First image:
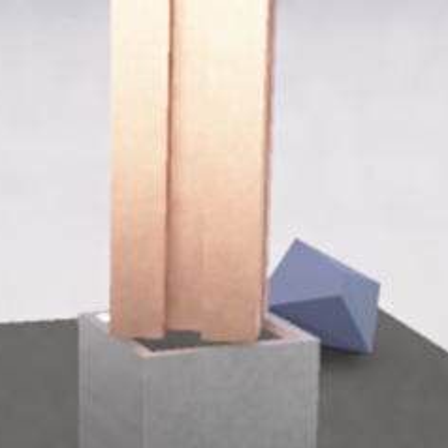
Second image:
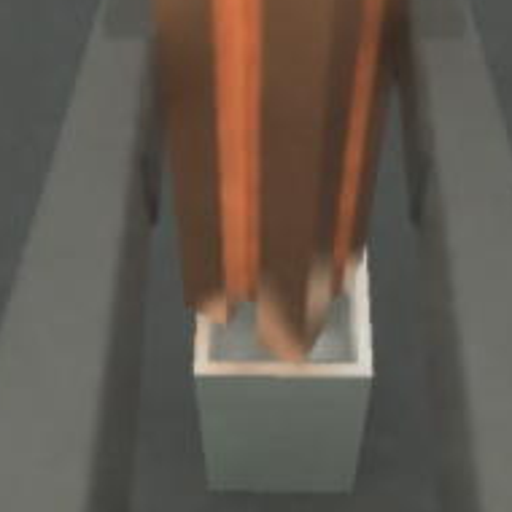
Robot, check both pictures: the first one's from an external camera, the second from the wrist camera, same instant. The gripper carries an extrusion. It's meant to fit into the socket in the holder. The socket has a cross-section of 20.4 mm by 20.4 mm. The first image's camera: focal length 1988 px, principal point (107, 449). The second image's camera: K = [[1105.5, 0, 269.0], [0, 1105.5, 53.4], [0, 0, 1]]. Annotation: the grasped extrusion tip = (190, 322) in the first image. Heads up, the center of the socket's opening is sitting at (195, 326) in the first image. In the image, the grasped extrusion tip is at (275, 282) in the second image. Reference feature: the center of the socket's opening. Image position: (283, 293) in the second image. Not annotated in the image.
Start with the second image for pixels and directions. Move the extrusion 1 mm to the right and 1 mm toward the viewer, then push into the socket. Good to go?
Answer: No. Roll the extrusion 29° anticlockwise, as seen from its top. Then make that move, and push it straight in.
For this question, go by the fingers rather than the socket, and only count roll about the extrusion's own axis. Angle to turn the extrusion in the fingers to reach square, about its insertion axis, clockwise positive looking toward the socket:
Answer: -29°
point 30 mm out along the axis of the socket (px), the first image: (198, 113)
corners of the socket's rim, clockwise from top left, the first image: (103, 315), (233, 303), (292, 336), (155, 350)
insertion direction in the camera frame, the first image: [0.00, 0.95, 0.31]
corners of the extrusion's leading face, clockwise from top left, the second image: (251, 205), (363, 261), (301, 368), (185, 305)
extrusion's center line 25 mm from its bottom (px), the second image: (278, 198)
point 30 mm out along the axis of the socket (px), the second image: (285, 188)
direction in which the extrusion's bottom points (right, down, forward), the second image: [-0.01, 0.62, 0.79]
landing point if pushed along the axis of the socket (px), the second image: (275, 285)
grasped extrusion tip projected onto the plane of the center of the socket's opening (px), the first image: (190, 328)
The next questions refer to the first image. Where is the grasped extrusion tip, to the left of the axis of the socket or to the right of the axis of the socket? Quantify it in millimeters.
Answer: 1 mm left
